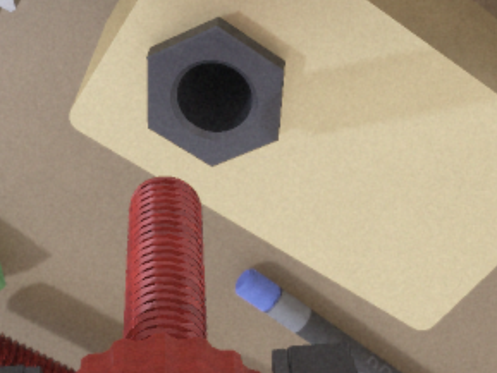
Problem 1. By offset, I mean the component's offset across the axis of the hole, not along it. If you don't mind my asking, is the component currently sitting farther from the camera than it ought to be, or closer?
farther

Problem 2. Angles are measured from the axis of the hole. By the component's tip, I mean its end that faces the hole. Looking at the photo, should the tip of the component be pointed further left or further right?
It should be pointed further right.

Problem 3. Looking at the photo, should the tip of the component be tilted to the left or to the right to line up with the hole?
To the right.

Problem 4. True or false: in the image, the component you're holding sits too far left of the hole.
True

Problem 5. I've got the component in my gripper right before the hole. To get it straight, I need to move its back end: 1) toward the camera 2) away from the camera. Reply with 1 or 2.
2
